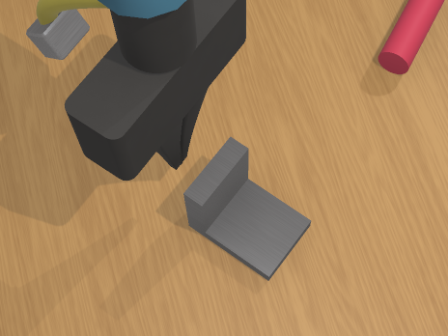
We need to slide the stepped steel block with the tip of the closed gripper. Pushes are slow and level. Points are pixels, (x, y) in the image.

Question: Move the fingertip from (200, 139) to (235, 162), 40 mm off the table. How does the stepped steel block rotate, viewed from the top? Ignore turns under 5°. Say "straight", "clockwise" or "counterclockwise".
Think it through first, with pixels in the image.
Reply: In the image, it goes mostly right.
The center of mass is at (233, 204). Projected to the push's height, it's at (233, 194).
The push's line passes above the center of mass.
Pushing right, above the center of mass, turns it clockwise.
Answer: clockwise
